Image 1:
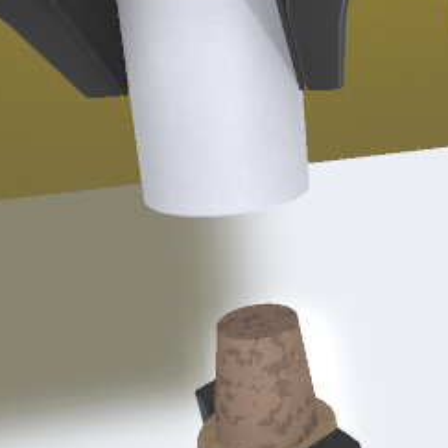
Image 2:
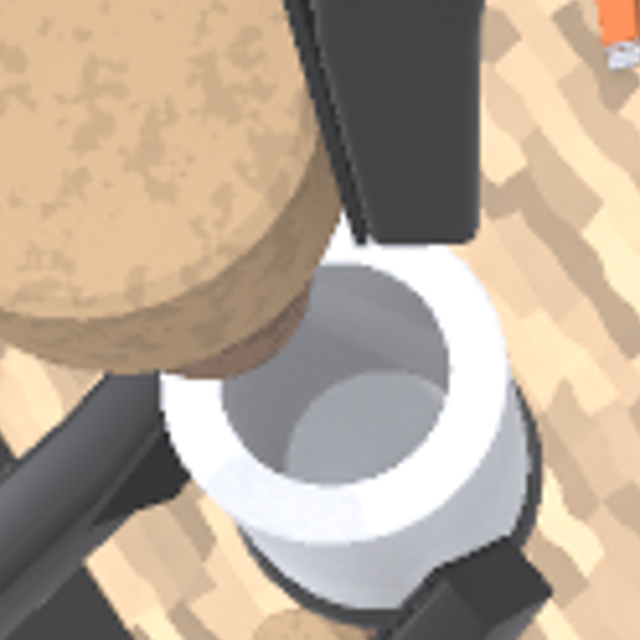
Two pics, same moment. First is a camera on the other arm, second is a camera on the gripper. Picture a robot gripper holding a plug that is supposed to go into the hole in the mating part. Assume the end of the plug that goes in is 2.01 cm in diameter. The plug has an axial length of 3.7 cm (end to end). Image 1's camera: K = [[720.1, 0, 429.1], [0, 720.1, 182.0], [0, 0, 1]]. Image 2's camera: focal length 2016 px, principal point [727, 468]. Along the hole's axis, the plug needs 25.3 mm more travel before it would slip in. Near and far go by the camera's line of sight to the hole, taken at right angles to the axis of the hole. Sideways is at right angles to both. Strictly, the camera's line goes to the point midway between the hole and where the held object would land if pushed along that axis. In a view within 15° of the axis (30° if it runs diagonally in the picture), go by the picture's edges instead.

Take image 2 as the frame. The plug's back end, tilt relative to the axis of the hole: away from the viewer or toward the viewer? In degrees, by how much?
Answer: 0°

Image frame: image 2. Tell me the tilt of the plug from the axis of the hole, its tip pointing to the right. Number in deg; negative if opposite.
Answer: 0

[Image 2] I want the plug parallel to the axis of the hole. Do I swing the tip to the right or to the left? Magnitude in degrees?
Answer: 0°
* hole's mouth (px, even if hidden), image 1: [229, 192]
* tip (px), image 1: [257, 320]
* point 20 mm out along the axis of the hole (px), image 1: [239, 287]
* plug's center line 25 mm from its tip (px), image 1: [268, 431]
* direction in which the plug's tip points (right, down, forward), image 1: [-0.02, -0.96, -0.27]
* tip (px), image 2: [208, 281]
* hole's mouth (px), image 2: [334, 372]
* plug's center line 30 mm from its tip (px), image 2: [109, 129]
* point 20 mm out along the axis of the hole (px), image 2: [298, 303]
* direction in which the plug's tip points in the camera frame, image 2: [-0.05, 0.22, 0.97]
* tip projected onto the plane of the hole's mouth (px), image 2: [267, 371]
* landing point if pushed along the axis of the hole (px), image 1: [246, 198]
